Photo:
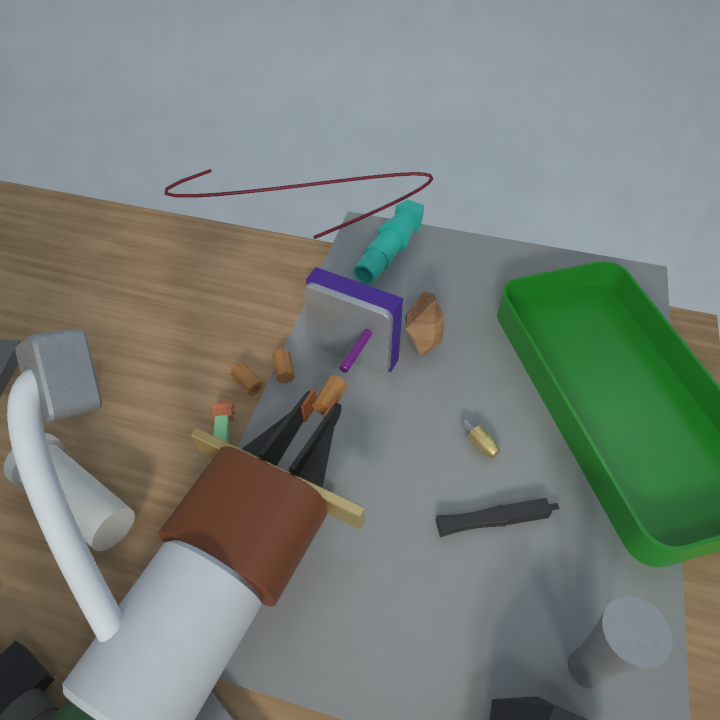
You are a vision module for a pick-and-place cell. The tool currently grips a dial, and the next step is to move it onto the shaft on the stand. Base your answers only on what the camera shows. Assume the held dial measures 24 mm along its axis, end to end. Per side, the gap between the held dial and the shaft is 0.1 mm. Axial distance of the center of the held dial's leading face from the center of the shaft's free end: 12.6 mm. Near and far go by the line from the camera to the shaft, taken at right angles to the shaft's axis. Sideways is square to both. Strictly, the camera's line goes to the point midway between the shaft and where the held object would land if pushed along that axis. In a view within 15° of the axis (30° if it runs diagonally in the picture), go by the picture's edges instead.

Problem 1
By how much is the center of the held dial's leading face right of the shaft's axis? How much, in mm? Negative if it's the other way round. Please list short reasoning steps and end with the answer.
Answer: Leading end at (338, 381), shaft at (343, 369)
Gap along the axis ≈ 12.6 mm
Pushed straight on, it lands at (347, 368)
Its miss has a component of 2.6 px right
Scale that way ≈ 1.48 px/mm
Offset = 2.6 / 1.48 = 1.8 mm
Final answer: +1.8

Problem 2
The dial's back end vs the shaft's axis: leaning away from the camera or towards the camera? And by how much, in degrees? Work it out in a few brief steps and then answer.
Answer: If it were straight, the dial would be seen about 59° from end-on
It's seen about 61° from end-on
Its back end leans 61 - 59 = 2° away from the camera, so its leading end points towards the camera
Final answer: 2° away

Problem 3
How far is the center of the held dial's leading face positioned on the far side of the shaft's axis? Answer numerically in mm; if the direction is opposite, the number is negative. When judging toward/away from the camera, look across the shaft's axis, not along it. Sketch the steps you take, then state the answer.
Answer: Leading end at (338, 381), shaft at (343, 369)
Gap along the axis ≈ 12.6 mm
Pushed straight on, it lands at (347, 368)
Its miss has a component of 3.7 px towards the camera
Scale that way ≈ 0.78 px/mm
Offset = 3.7 / 0.78 = 4.7 mm
Final answer: -4.7

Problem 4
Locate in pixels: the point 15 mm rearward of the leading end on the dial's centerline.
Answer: (327, 399)

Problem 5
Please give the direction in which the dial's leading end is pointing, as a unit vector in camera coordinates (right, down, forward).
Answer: [0.43, -0.73, 0.53]

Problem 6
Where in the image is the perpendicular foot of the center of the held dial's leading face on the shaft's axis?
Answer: (334, 383)

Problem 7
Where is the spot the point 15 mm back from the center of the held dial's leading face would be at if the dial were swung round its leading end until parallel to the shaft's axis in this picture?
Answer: (327, 398)

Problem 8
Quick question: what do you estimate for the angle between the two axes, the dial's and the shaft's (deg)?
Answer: 2
